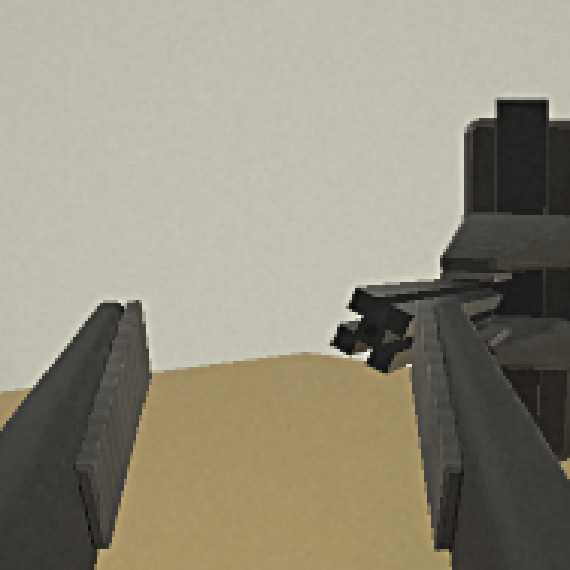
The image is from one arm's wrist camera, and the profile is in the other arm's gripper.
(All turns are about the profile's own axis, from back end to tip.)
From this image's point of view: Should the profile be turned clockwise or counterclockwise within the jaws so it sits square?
Counterclockwise
